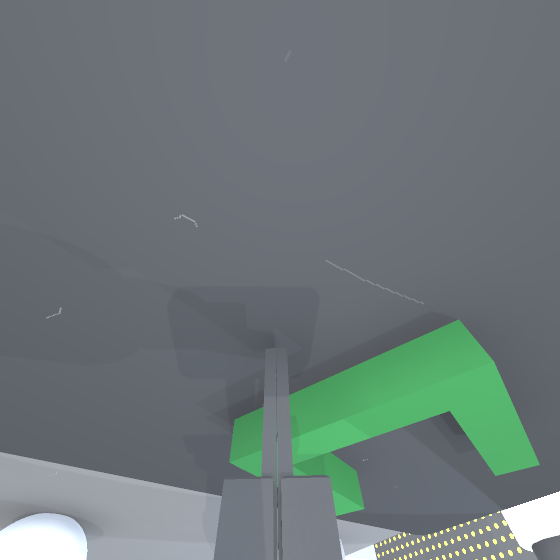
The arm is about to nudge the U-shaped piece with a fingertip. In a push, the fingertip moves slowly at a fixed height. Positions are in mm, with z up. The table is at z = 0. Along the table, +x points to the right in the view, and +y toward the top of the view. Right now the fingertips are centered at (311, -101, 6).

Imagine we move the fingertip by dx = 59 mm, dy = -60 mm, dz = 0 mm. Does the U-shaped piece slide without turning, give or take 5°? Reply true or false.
true

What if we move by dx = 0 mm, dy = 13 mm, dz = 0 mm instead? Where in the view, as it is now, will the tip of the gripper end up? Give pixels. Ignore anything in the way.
(276, 339)

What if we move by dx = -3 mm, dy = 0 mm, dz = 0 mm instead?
(271, 358)

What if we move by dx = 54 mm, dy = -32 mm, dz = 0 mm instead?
(373, 395)
